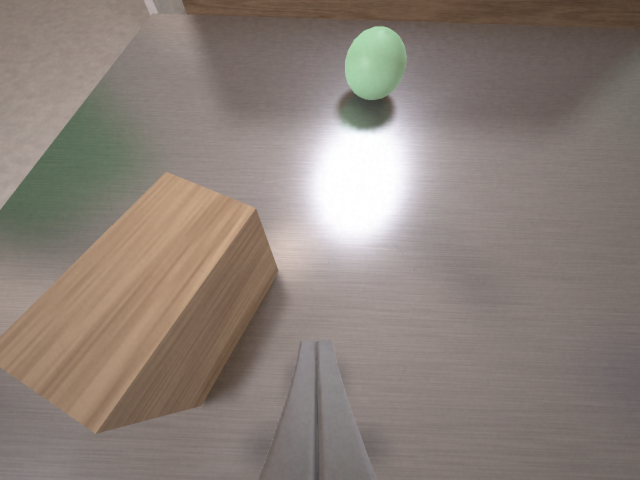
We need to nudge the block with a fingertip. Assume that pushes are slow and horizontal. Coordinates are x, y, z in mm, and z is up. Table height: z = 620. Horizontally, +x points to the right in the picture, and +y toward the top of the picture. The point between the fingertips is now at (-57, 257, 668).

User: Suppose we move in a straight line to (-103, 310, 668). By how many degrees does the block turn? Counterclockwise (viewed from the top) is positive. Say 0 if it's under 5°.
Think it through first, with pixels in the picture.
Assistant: The push goes from (316, 350) to (221, 230).
In the picture, it goes mostly up.
The center of mass is at (184, 297). Projected to the push's height, it's at (171, 289).
The push's line passes right of the center of mass.
Pushing up, right of the center of mass, turns it counterclockwise.
Answer: 31

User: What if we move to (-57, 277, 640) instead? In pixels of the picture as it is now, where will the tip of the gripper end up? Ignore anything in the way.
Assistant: (316, 313)

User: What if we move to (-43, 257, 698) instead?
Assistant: (366, 340)

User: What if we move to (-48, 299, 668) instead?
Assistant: (336, 252)

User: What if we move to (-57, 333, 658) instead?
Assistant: (317, 205)

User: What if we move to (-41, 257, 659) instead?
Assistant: (355, 352)

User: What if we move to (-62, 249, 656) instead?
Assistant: (304, 372)

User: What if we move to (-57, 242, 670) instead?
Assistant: (316, 397)
